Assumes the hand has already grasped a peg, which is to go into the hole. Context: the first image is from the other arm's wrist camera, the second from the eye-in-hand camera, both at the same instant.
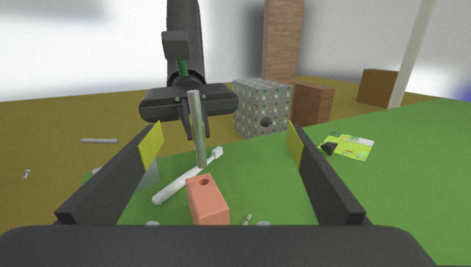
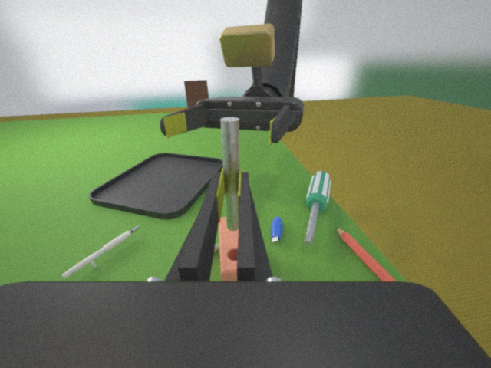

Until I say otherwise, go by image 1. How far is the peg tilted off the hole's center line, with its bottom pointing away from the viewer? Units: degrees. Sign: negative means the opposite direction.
1

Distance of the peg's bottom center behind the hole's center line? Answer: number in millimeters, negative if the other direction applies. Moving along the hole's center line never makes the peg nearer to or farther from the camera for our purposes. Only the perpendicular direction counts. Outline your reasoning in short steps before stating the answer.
Image 1: bottom at (202, 165), hole at (203, 181)
Image 2: bottom at (233, 226), hole at (235, 254)
Let g be the gap along the axis, d the offset away from image 1's camera, and s the offset to the right in image 1
s ≈ 0.4 mm
In image 1 it looks 16.1 mm out along the axis: 0.8 g + 0.6 d = 16.1
In image 2 it looks 19.8 mm out along the axis: 0.65 g - 0.75 d + 0.12 s = 19.8
Solving: g = 24.2 mm, d = -5.4 mm
Final answer: -5.4

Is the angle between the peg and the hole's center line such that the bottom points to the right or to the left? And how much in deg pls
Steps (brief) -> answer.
Bottom at (202, 165)
50 mm back along its center line: (196, 121)
If it were straight, that would be at (197, 120)
The difference has a component of 1.1 px to the left
At about 1.09 px/mm, that's 1.1 / 1.09 = 1.0 mm
Its tail end leans asin(1.0 / 50) = 1° that way, so its bottom points to the right
Final answer: right, 1 degree
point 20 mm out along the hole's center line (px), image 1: (202, 166)
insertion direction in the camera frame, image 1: [0.01, 0.91, 0.41]
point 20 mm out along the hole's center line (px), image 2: (233, 235)
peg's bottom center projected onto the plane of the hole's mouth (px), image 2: (235, 249)
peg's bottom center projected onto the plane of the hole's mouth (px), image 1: (204, 184)
